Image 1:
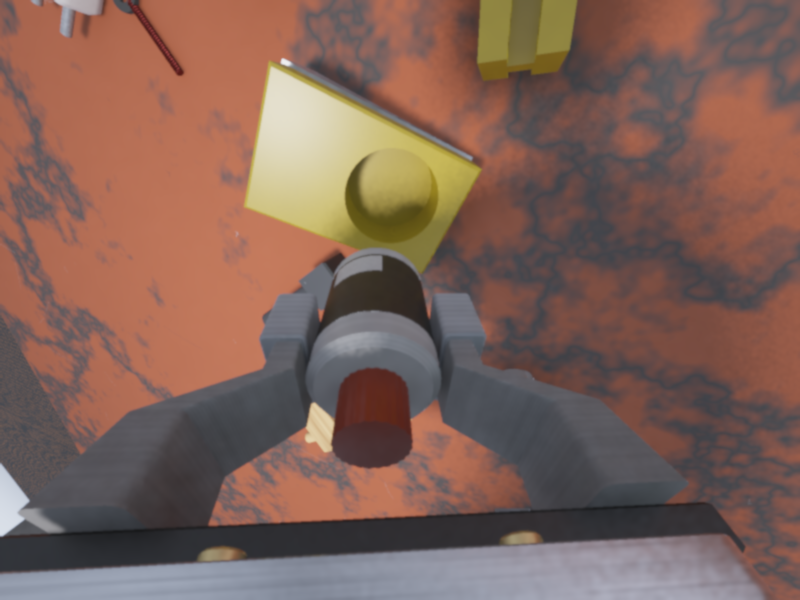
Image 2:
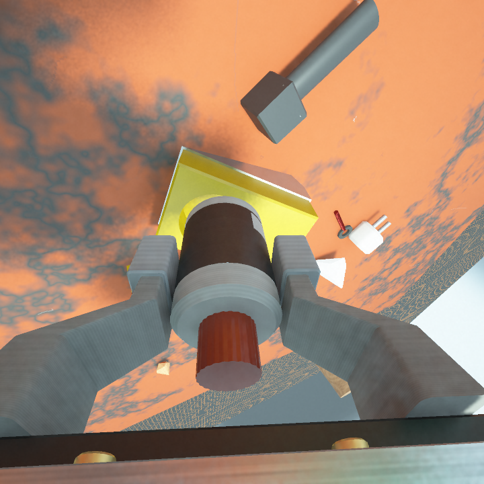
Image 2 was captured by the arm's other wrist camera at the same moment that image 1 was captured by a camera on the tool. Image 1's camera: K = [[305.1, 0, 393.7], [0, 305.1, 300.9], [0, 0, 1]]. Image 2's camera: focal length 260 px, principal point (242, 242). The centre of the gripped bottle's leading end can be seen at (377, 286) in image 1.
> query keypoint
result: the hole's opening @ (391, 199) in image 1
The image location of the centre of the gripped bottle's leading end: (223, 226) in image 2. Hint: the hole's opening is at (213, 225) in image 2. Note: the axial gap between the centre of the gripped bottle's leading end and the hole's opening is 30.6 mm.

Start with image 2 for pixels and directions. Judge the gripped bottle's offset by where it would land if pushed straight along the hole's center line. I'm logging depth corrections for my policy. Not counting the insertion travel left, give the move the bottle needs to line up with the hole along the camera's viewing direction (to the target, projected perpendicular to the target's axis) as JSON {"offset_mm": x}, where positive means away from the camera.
{"offset_mm": 19}
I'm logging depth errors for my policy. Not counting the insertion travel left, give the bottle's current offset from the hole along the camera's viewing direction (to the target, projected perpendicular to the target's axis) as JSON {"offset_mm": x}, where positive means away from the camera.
{"offset_mm": -19}
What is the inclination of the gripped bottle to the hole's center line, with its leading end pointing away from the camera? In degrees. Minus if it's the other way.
-2
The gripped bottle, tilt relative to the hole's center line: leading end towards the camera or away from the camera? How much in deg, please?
2 deg towards
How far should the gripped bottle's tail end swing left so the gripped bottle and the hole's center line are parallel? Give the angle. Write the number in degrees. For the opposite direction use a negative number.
1
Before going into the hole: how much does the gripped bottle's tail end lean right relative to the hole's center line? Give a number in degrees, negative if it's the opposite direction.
1
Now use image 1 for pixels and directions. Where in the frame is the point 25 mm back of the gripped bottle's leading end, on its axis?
(375, 334)
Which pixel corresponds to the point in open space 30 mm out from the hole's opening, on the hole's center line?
(396, 231)
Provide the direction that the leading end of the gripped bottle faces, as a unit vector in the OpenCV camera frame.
[-0.03, -0.54, 0.84]
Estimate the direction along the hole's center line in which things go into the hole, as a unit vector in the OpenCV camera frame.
[-0.05, -0.58, 0.81]
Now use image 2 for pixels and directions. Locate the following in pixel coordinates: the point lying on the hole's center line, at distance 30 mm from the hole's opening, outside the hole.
(211, 263)
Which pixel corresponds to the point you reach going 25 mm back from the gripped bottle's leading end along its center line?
(225, 273)
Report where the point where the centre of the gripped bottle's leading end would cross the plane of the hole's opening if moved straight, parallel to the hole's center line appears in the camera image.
(223, 191)
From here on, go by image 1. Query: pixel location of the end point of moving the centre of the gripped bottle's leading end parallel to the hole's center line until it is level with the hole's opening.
(376, 246)
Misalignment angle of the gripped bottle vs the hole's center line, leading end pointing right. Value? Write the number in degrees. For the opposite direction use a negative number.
1
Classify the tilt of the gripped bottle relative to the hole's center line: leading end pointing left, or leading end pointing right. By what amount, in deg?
1 deg right
